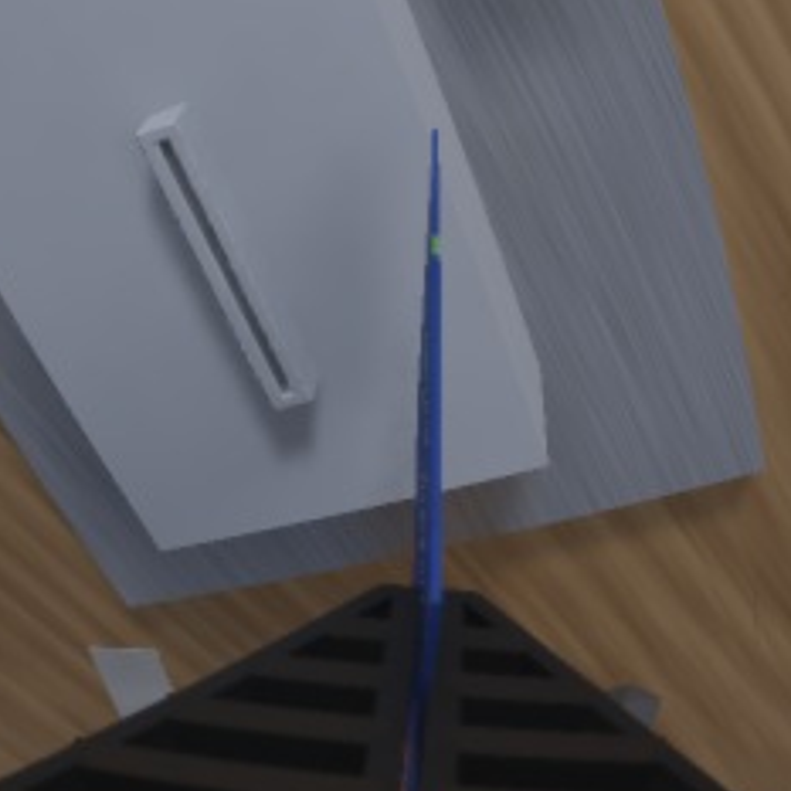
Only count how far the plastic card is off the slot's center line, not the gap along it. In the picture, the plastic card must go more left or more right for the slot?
More left
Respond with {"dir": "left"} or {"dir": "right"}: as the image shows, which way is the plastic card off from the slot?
{"dir": "right"}
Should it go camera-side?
No.
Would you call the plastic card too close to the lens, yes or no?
Yes
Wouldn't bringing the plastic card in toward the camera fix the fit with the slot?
No
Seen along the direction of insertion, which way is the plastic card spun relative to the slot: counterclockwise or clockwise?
It's spun clockwise.
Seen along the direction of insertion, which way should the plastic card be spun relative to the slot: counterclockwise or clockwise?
It should be spun counterclockwise.
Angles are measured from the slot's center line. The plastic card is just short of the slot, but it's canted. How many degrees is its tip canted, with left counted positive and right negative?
+4°
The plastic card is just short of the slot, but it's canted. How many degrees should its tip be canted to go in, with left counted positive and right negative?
-4°
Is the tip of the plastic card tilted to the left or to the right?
The tip is tilted to the left.
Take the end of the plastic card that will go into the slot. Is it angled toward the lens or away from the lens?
Toward the lens
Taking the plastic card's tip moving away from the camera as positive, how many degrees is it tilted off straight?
-6°
